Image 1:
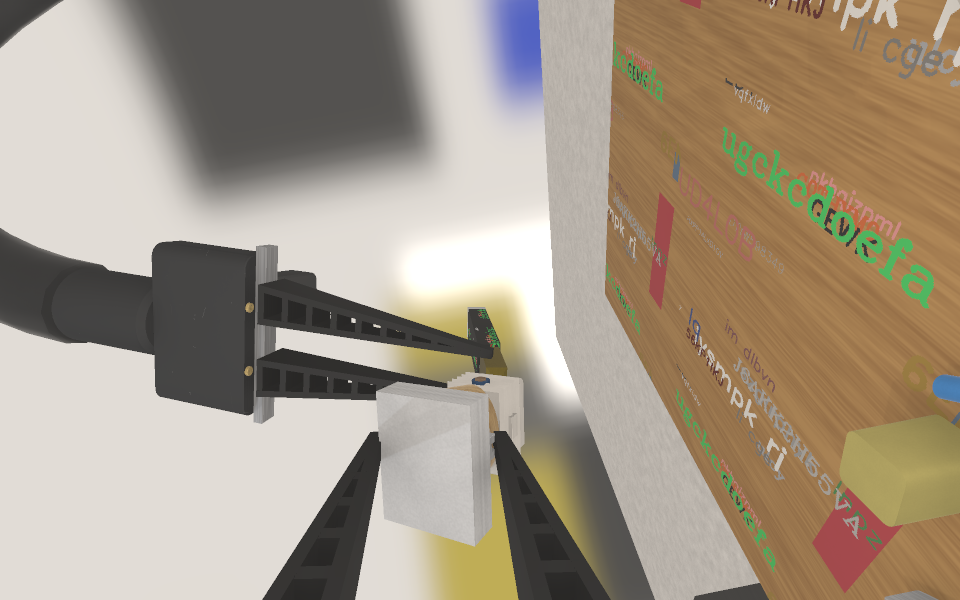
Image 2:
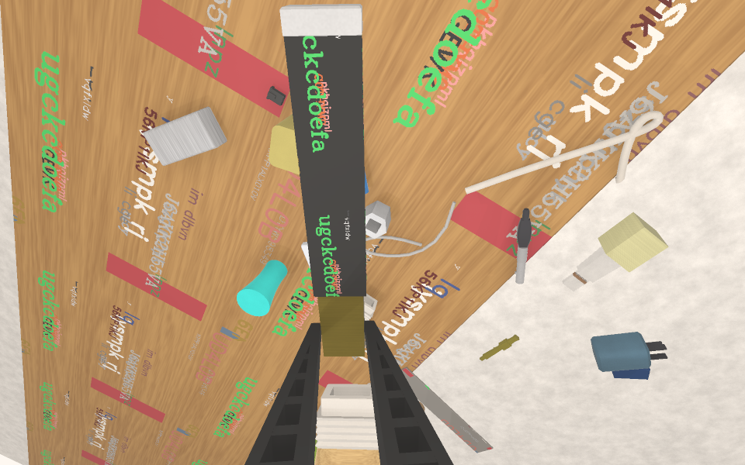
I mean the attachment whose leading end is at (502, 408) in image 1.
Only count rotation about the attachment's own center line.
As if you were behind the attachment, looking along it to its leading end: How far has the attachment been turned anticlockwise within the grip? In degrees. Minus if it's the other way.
+4
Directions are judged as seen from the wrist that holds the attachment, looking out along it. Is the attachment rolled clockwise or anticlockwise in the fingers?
anticlockwise
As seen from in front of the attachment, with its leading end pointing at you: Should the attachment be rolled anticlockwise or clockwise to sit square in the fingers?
anticlockwise
